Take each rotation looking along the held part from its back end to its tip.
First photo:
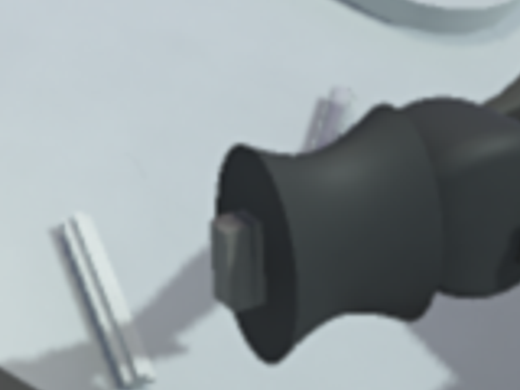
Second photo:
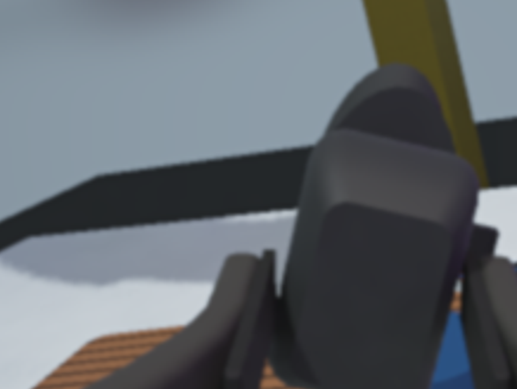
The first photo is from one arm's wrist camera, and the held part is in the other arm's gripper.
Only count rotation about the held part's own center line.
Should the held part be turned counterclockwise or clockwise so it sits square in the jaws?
Counterclockwise
